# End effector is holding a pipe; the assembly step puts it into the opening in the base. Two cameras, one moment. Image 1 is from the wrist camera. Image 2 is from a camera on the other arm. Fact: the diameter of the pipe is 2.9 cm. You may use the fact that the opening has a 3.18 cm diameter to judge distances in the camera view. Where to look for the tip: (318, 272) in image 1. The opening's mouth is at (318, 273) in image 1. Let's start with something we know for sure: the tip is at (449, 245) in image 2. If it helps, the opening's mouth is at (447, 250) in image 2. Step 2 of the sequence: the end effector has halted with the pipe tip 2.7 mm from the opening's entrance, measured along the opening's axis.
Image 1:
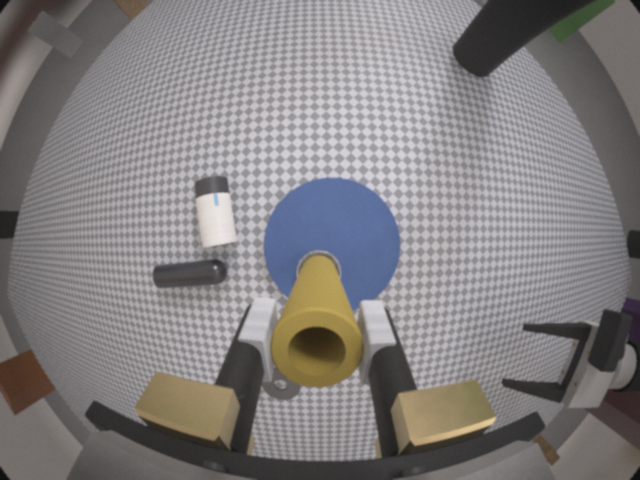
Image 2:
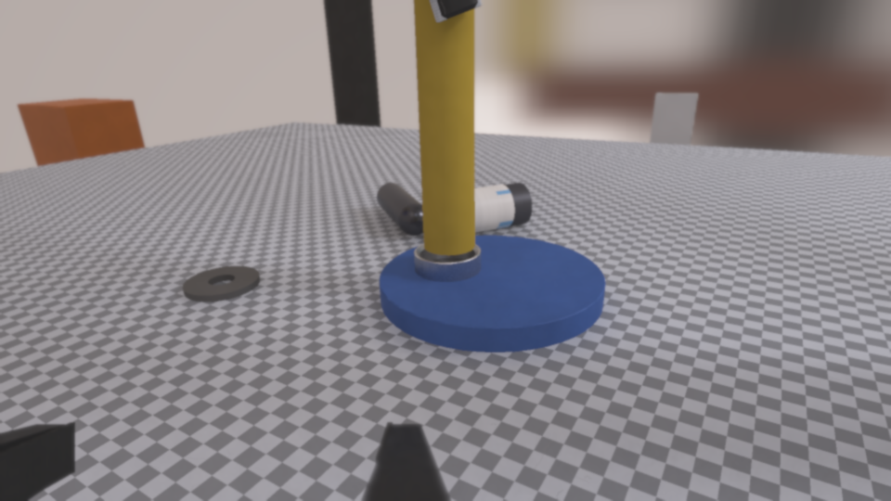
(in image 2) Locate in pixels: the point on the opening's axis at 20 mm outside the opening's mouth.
(446, 216)
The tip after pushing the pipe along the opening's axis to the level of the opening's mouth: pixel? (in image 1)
(318, 271)
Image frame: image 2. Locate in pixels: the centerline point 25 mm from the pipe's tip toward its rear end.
(448, 203)
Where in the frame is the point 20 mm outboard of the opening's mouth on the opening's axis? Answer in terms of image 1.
(318, 278)
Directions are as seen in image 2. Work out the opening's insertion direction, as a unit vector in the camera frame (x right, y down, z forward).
[0.03, 0.92, 0.39]
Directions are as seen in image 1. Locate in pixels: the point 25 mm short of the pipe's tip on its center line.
(318, 278)
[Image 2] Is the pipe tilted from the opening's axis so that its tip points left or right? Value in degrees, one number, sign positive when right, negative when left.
0
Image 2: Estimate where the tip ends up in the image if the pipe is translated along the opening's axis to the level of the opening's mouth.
(449, 250)
